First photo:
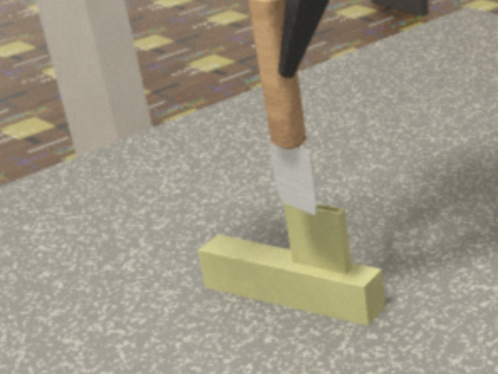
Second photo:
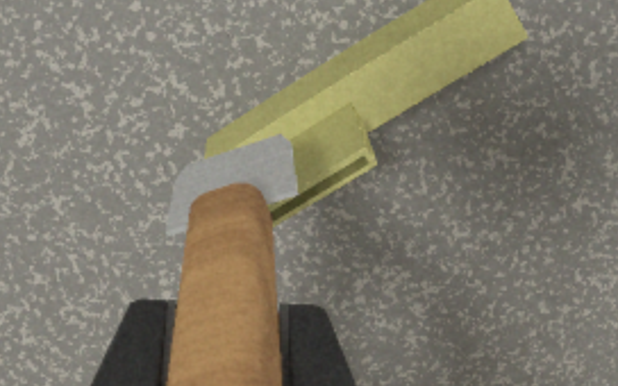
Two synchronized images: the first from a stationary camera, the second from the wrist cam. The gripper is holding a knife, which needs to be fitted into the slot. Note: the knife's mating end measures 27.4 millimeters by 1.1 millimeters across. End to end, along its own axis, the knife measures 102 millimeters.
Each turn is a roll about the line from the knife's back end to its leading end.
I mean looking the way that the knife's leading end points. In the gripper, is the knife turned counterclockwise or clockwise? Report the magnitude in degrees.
Counterclockwise, 22 deg

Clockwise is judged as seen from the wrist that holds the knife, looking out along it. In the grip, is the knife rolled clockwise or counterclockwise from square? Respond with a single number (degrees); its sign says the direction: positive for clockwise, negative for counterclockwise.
-22
